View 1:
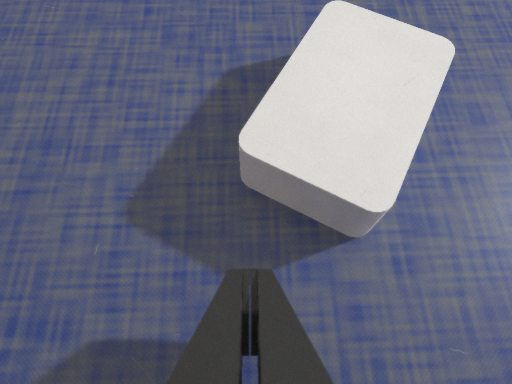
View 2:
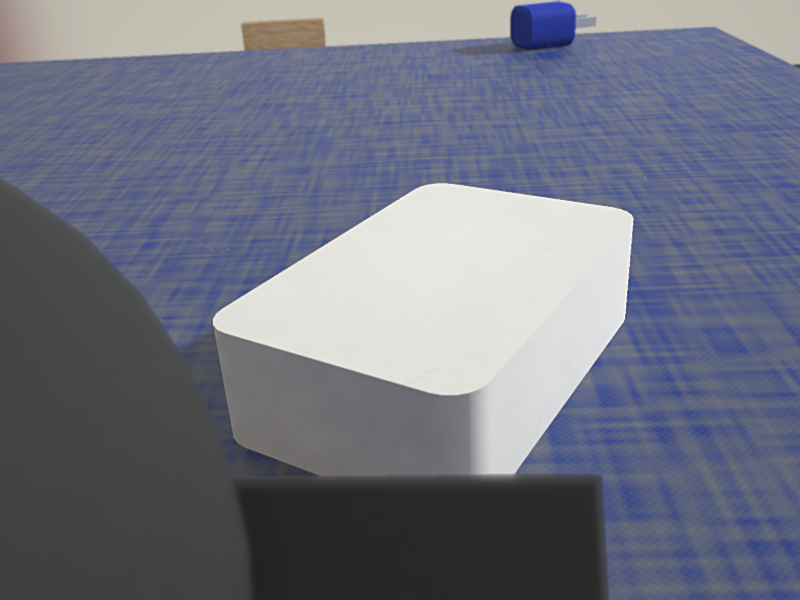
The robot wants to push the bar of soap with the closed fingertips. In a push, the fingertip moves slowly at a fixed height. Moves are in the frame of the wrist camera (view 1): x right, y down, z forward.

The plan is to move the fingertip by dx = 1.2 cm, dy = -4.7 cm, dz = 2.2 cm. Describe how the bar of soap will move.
It slides, and turns clockwise by about 5° (seen from above).

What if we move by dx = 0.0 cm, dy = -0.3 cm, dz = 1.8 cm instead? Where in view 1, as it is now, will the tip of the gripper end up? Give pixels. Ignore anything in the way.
[250, 268]

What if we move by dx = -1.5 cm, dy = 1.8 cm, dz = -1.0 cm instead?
[198, 360]

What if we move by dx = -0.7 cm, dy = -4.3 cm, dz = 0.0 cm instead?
[229, 157]

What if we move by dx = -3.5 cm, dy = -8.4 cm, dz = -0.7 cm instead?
[136, 17]

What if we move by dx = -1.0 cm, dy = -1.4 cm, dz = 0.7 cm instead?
[221, 241]
